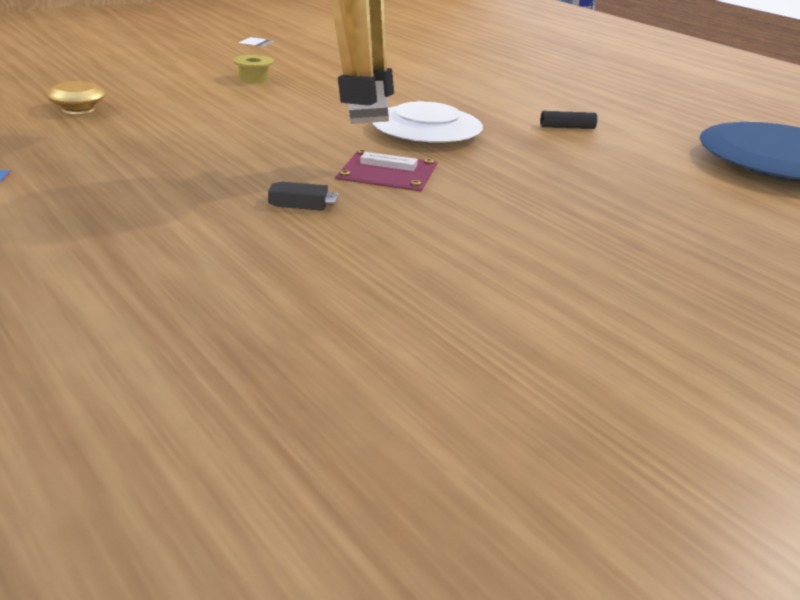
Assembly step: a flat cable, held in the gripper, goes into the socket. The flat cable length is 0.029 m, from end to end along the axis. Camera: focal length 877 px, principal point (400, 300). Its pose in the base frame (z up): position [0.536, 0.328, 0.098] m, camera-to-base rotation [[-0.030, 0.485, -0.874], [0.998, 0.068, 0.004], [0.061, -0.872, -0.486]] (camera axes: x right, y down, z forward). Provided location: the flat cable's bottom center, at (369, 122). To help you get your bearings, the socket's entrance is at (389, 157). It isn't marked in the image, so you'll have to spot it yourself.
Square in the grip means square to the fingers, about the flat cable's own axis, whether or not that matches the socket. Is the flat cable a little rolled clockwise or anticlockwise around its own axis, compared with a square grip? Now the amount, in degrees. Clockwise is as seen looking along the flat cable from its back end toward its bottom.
29° anticlockwise

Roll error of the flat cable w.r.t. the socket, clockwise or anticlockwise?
Anticlockwise

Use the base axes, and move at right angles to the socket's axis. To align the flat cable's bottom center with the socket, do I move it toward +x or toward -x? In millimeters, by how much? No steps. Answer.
5 mm +x

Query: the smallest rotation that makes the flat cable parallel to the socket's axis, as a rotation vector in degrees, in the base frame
[-8, 1, 0]

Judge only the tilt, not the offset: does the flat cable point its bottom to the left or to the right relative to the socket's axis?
Right

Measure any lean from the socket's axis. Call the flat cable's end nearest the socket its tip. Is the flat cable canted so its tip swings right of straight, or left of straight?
Right

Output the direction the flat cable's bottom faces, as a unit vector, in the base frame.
[0.01, 0.15, -0.99]
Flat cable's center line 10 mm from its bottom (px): (368, 108)
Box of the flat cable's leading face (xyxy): [351, 121, 388, 123]

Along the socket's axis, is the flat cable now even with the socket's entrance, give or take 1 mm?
No
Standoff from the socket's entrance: 23 mm
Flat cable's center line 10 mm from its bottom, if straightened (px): (370, 108)
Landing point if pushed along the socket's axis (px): (368, 153)
